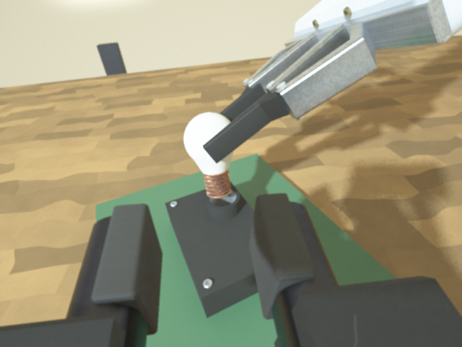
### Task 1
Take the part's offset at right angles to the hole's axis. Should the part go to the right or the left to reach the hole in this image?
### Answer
The right
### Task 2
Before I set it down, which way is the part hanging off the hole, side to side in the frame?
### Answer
Left
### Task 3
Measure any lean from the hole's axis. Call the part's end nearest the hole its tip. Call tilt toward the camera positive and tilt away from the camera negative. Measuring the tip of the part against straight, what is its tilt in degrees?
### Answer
+13°
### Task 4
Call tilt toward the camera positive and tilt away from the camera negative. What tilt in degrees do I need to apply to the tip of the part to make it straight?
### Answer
-13°
